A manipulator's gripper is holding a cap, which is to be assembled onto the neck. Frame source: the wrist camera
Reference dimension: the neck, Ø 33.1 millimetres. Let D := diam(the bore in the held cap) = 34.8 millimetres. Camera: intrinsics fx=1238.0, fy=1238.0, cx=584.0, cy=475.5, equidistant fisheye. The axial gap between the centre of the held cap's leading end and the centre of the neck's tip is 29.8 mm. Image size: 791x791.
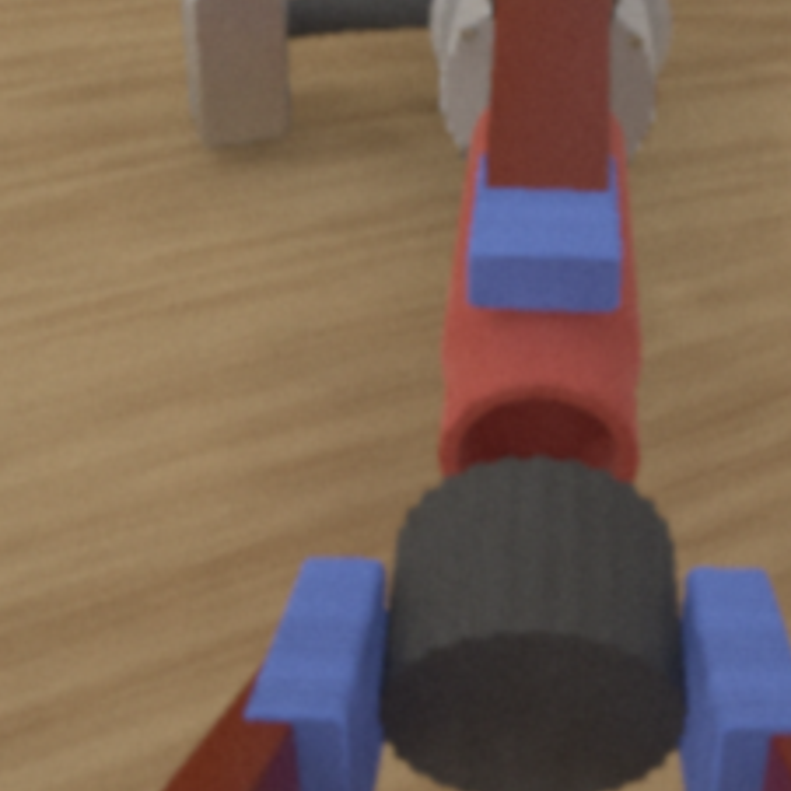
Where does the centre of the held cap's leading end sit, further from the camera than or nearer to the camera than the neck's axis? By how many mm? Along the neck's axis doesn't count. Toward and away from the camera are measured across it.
nearer, 8 mm
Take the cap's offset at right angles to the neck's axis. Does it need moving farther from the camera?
Yes.
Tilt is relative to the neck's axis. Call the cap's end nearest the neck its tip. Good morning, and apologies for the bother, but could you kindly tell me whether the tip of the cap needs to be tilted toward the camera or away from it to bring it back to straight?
Away
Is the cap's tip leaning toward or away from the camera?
It's leaning toward the camera.
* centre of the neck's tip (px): x=538, y=463
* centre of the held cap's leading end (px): x=535, y=558
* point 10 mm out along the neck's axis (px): x=537, y=505
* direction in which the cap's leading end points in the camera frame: [-0.01, -0.70, 0.71]
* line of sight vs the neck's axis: 41°
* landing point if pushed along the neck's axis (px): x=538, y=424
